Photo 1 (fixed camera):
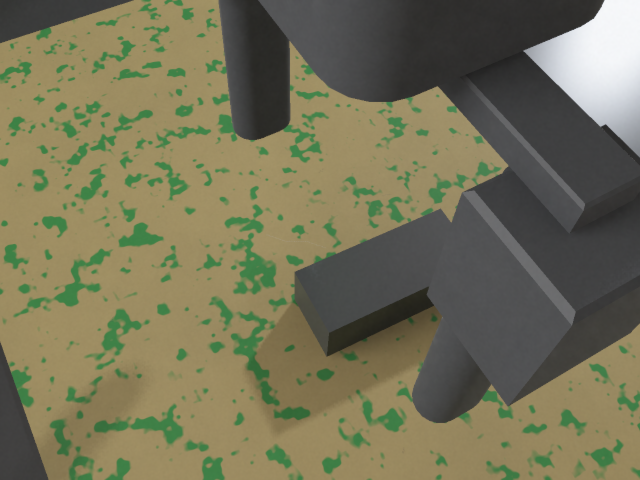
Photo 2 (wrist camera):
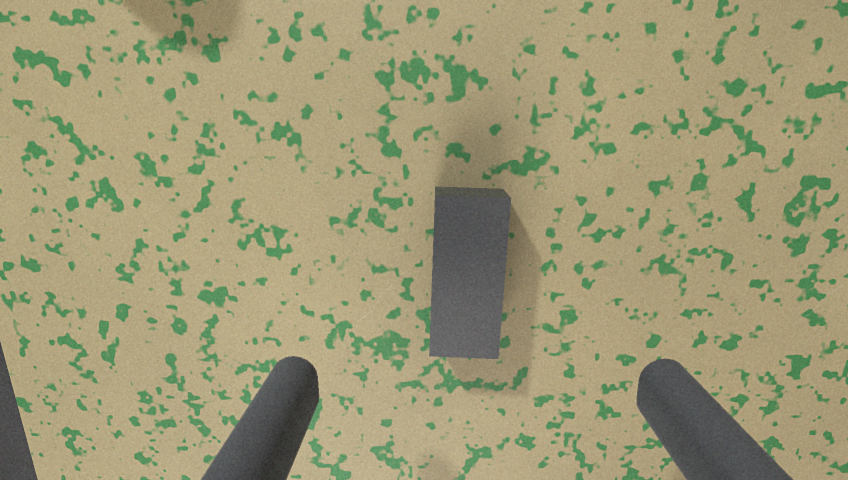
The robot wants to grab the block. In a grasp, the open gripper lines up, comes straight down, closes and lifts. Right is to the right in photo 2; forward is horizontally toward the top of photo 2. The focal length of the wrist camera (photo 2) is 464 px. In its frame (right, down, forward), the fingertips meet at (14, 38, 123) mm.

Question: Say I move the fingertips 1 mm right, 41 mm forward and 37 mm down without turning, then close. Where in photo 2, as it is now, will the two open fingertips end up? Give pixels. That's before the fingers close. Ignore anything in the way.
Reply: (344, 206) and (604, 205)

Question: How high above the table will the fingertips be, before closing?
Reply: 9 mm

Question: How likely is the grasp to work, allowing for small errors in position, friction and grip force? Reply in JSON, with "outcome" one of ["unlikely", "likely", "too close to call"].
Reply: {"outcome": "likely"}

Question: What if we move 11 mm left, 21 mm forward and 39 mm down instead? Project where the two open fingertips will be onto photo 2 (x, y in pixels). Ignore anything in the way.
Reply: (313, 261) and (561, 261)

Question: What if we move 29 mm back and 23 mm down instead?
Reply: (342, 420) and (595, 423)

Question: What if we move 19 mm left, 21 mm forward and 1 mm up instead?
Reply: (241, 309) and (570, 310)

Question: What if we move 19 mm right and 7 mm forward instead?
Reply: (391, 359) and (714, 362)

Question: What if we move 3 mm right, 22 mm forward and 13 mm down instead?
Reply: (338, 287) and (636, 288)
